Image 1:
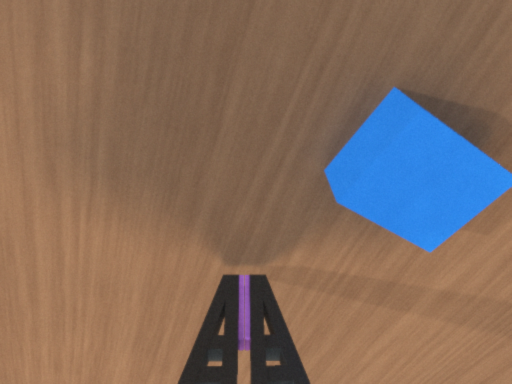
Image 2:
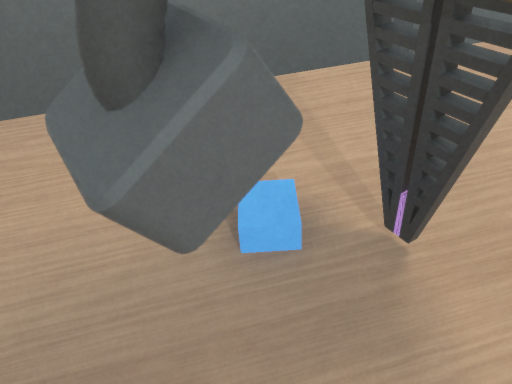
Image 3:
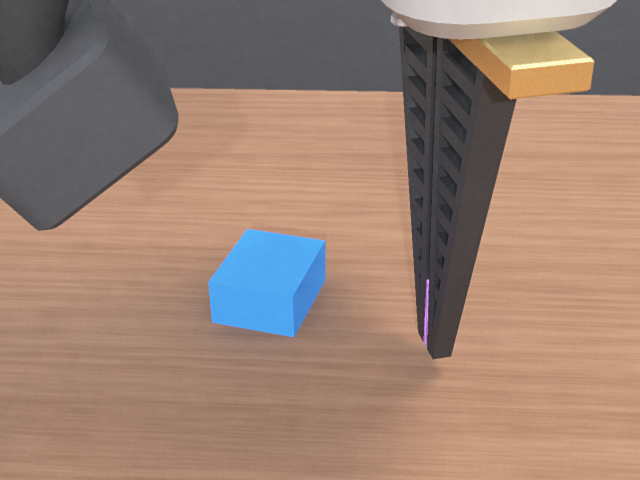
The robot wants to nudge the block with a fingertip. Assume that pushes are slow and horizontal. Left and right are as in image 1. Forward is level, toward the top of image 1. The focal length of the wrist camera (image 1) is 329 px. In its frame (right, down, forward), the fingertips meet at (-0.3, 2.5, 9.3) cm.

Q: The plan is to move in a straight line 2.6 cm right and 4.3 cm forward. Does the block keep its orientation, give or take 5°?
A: No
